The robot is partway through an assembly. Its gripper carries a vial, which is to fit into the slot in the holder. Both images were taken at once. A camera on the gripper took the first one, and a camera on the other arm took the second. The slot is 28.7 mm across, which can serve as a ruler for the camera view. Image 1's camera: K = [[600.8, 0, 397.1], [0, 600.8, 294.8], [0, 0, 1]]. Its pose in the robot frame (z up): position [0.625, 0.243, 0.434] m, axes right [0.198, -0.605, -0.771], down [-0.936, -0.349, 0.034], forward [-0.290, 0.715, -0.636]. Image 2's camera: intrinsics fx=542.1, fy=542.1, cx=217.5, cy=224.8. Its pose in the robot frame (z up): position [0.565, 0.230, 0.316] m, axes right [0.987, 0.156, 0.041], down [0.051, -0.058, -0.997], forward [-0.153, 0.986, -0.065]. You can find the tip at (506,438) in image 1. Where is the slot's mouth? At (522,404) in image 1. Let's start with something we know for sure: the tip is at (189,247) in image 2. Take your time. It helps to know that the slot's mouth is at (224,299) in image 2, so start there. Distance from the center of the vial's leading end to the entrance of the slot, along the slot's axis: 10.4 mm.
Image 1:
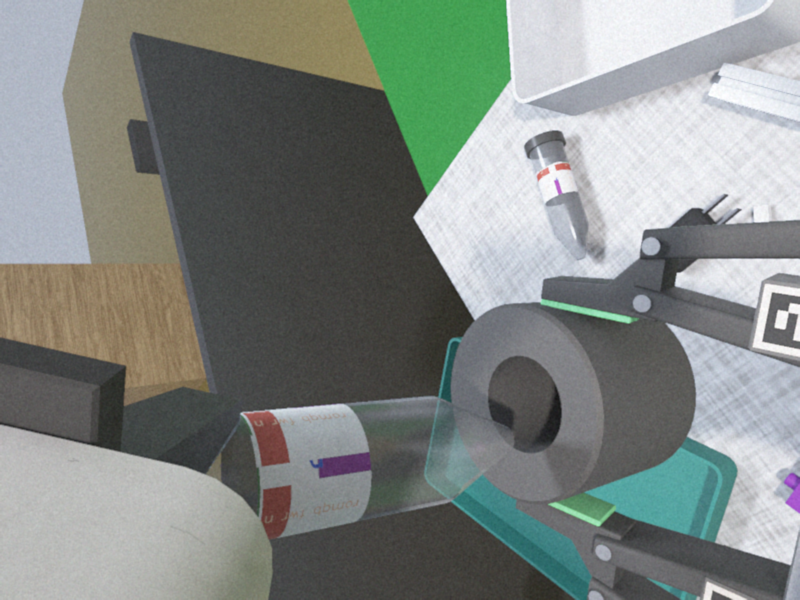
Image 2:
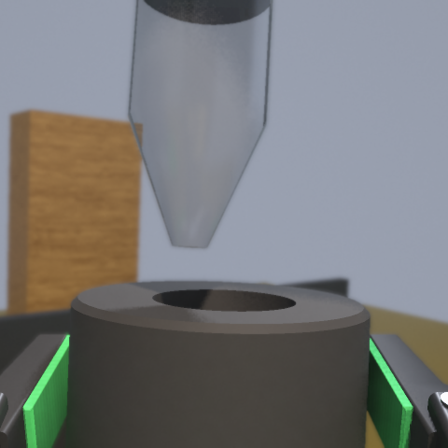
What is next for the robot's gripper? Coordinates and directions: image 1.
Swing the vial's rear end 4 degrees down in the image and 4 degrees towards the camera, pivoting on its tip. Move the vial 8.4 mm up in the image. Then guide it straight in.
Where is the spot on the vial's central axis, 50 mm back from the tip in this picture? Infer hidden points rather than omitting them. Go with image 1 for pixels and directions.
(346,461)
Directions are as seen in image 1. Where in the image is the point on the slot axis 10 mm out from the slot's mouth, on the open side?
(498,408)
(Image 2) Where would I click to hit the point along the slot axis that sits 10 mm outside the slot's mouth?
(225,249)
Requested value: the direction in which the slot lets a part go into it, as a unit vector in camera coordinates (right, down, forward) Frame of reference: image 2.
[-0.04, 1.00, 0.01]
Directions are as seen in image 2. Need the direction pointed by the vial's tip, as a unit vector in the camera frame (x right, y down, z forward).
[-0.06, 0.99, -0.08]
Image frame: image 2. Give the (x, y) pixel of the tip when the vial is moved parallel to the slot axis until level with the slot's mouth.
(187,301)
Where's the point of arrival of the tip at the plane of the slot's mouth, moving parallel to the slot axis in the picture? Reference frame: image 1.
(530,432)
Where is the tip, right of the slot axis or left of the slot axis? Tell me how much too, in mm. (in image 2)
left, 7.1 mm
